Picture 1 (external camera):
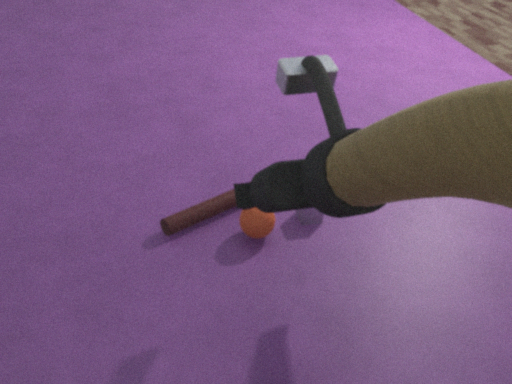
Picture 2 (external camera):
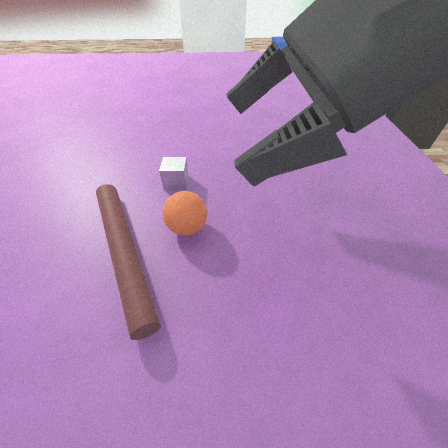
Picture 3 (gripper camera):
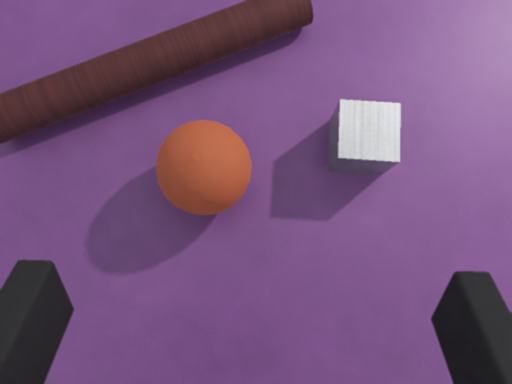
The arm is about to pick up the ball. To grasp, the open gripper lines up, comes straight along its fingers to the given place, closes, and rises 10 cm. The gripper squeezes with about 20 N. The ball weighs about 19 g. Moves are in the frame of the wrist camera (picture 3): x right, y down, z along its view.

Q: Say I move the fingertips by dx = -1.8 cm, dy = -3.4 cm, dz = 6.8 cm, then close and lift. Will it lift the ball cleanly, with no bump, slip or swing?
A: Yes.

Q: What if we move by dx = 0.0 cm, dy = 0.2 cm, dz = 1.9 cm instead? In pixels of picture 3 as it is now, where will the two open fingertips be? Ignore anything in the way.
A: [95, 276] and [411, 285]

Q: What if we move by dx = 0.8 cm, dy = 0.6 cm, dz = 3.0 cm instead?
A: [131, 283] and [423, 291]

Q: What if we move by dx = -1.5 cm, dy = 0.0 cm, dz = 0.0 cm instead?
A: [5, 285] and [380, 295]

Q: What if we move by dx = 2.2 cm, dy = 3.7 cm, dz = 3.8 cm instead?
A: [182, 372] and [458, 379]
